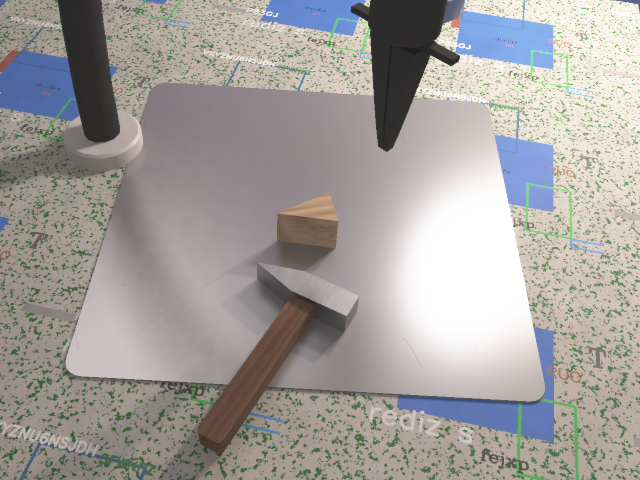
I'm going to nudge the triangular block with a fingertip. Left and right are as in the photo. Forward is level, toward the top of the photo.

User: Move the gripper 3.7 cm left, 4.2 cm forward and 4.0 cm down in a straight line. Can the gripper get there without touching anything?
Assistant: Yes
